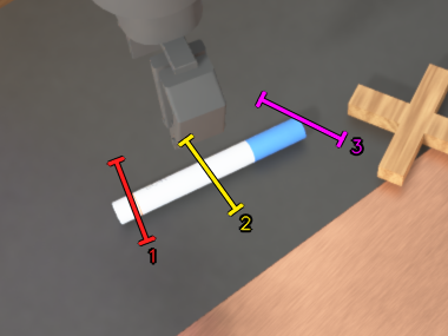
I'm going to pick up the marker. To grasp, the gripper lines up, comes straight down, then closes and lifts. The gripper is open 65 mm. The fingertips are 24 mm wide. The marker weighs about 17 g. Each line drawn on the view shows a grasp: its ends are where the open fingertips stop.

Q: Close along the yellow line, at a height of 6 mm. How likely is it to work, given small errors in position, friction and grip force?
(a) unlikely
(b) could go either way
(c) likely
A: c
